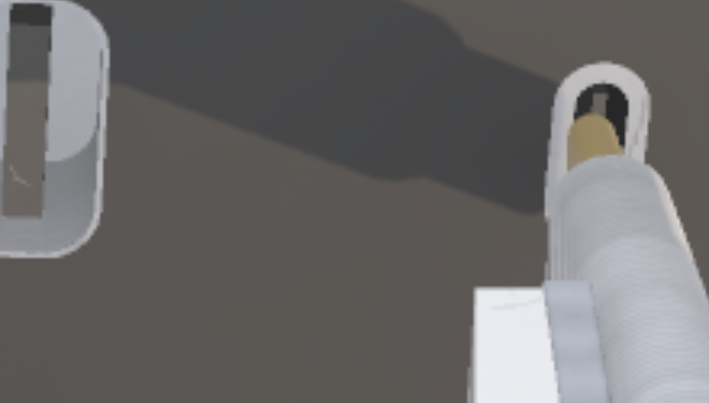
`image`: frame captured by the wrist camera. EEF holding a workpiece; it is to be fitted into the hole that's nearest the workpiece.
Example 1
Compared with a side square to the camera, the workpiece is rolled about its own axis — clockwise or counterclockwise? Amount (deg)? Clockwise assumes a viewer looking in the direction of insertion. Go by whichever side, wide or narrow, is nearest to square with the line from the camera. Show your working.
Across its leading end, its midline runs from (565, 184) to (612, 184)
Square to the camera, that would run from (566, 190) to (611, 177)
So it's rolled about 18° clockwise
Final answer: clockwise, 18°

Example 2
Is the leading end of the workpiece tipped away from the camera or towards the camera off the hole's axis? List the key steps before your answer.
If it were straight, the workpiece would be seen about 28° from end-on
It's seen about 26° from end-on
Its back end leans 28 - 26 = 2° towards the camera, so its leading end points away from the camera
Final answer: away

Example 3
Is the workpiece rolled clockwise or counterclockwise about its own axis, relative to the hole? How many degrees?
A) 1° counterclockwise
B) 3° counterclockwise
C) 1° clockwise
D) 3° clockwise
B
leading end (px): (588, 184)
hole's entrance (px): (596, 155)
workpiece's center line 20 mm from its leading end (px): (645, 362)
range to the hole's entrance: 18.4 cm
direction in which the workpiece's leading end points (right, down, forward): [0.00, -0.27, 0.96]
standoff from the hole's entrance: 2.4 mm
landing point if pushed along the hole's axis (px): (582, 163)
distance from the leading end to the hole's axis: 0.9 mm
